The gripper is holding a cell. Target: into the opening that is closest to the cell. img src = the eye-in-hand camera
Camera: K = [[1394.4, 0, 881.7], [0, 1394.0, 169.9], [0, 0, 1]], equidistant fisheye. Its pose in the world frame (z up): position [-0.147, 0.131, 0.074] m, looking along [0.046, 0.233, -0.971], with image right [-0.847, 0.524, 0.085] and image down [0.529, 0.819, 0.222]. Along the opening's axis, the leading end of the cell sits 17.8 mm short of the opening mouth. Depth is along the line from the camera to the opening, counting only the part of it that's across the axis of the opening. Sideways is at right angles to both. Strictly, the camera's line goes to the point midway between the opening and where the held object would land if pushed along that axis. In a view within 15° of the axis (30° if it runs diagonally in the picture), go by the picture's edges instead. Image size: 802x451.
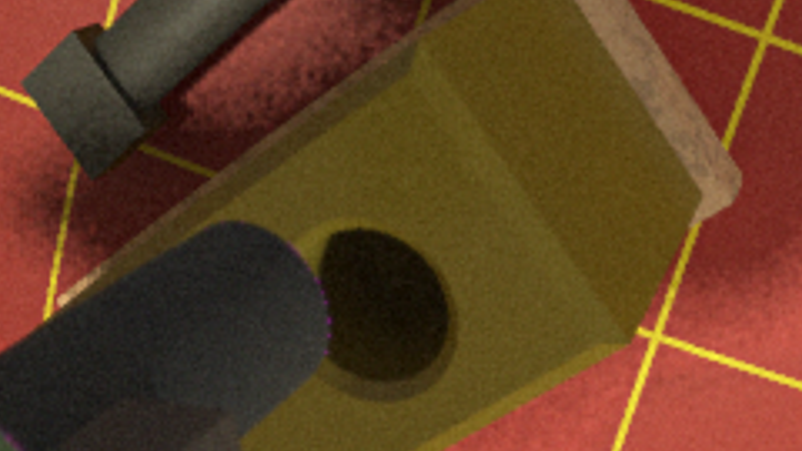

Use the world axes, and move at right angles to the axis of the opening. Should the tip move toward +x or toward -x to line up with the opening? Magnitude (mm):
2.7 mm +x
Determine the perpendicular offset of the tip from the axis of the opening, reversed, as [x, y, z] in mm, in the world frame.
[2.7, 7.5, -0.4]
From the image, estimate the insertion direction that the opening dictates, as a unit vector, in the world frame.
[-0.14, 0.00, -0.99]
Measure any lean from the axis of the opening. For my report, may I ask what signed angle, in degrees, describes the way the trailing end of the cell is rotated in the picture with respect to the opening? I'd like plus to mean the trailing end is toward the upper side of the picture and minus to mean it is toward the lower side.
+4°
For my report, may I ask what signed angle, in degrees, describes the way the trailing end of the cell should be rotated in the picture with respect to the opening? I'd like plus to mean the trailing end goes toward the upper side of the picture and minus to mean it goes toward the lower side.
-4°
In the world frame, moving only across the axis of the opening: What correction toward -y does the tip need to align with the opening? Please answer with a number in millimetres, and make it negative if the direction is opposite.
-7.5
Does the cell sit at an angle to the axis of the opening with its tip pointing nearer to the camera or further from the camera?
nearer
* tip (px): (251, 307)
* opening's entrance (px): (365, 312)
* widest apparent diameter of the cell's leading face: 183 px
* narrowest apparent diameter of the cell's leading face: 139 px
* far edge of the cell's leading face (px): (204, 356)
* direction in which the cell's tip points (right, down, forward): [0.11, -0.27, 0.96]
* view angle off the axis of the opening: 32°
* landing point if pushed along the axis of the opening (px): (338, 230)
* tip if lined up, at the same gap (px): (285, 399)
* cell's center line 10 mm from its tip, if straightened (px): (192, 360)
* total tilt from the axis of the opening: 5°
